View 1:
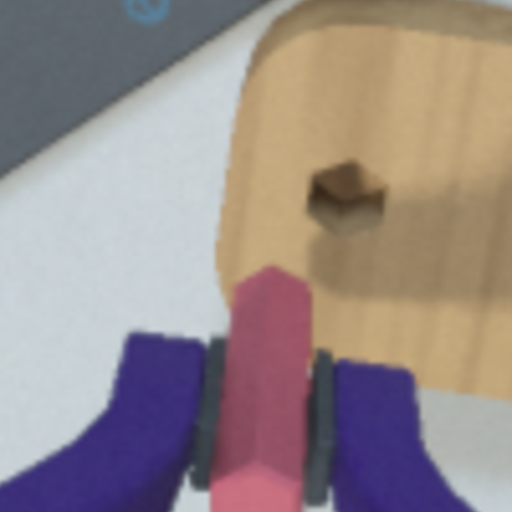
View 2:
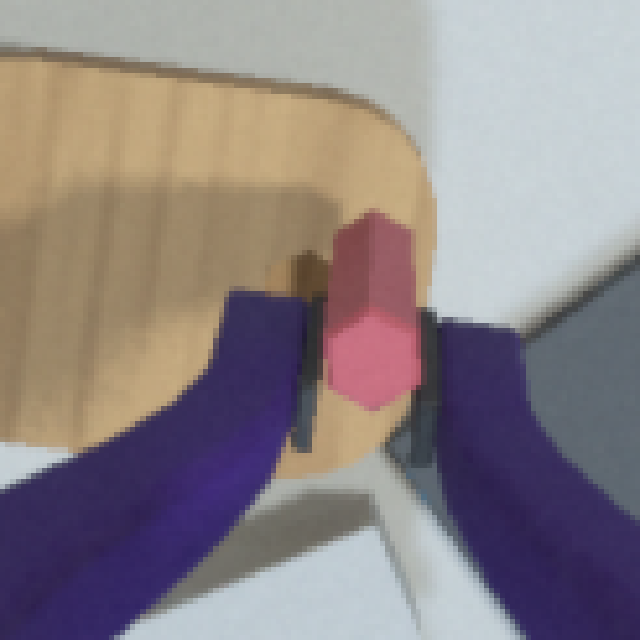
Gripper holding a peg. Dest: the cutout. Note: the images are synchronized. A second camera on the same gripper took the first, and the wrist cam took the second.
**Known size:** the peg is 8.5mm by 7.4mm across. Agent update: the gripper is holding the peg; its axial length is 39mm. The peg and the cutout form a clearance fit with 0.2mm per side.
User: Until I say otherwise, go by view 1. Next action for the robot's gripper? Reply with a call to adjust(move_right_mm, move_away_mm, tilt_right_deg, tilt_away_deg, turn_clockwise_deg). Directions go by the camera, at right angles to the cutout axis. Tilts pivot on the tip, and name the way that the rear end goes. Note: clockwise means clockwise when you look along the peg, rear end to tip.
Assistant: adjust(5.9, -6.9, -2, 2, 10)
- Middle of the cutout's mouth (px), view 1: (346, 200)
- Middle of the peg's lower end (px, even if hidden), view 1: (273, 301)
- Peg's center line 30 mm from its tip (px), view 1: (260, 456)
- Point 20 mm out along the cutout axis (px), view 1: (338, 289)
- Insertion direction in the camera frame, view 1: [0.05, -0.31, 0.95]
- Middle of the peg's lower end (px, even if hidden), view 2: (374, 251)
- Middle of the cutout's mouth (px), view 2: (305, 293)
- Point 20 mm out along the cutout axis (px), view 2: (304, 339)
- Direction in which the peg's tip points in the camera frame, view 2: [-0.02, -0.07, 1.00]
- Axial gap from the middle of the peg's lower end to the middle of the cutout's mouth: 10.5 mm
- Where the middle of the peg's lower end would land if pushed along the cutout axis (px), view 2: (371, 231)
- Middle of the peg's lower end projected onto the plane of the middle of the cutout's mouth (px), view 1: (280, 254)
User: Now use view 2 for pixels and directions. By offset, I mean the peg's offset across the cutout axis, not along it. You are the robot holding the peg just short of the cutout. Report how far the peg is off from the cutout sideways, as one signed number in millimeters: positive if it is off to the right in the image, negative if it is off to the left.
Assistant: +6.7 mm
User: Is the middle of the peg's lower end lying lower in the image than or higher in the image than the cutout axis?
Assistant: Higher
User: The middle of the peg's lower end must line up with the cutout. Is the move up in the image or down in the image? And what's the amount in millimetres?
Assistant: Down, 6.2 mm
